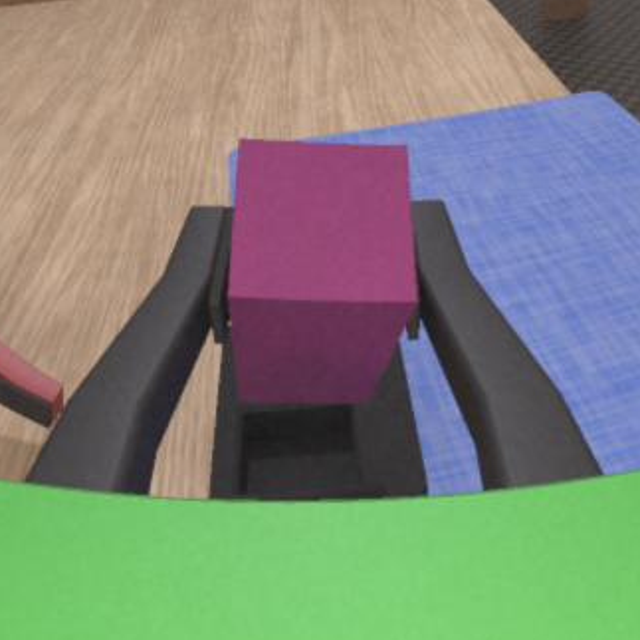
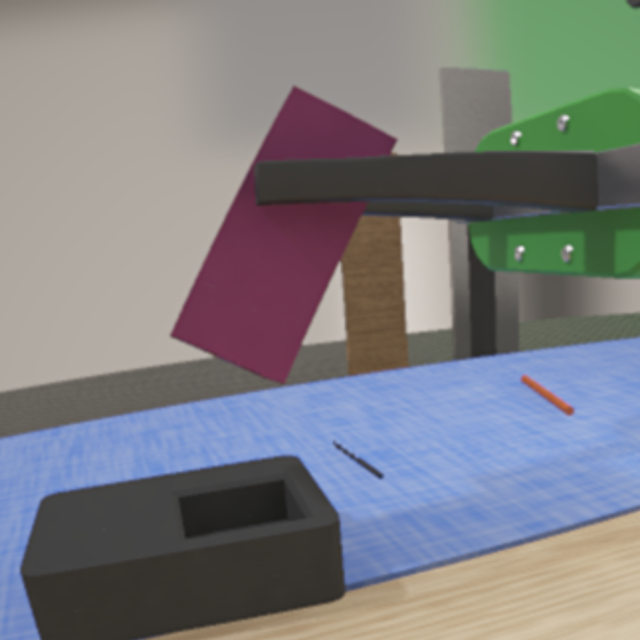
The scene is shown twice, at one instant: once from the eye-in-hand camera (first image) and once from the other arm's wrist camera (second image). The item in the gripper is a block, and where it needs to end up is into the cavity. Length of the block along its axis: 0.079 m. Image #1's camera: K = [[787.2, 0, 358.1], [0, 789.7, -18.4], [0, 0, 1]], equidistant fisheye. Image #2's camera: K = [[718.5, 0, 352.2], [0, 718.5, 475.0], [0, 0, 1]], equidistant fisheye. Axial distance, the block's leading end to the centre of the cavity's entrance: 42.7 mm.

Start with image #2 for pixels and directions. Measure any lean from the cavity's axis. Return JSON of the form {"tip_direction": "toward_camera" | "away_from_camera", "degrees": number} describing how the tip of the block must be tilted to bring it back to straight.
{"tip_direction": "away_from_camera", "degrees": 12}
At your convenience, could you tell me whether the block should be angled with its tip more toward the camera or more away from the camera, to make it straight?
Away
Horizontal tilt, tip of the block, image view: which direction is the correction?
Right
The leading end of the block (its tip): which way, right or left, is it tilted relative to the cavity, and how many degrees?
Left, 31°
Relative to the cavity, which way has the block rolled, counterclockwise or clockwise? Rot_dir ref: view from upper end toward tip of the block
Clockwise
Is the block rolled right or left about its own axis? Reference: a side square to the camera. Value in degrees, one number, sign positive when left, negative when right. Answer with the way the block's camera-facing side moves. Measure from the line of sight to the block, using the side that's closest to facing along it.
-5
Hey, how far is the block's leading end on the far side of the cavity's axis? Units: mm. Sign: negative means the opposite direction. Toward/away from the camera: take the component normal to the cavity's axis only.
7.7
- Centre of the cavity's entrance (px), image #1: (296, 444)
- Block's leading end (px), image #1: (303, 344)
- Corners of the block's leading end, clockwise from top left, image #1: (244, 286), (363, 290), (367, 403), (239, 400)
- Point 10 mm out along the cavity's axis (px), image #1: (291, 423)
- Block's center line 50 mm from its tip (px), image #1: (314, 275)
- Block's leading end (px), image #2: (222, 358)
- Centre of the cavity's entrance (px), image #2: (237, 503)
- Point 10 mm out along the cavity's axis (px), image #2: (233, 472)
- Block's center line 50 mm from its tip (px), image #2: (292, 207)
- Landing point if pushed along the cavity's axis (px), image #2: (238, 493)
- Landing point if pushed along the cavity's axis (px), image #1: (321, 445)
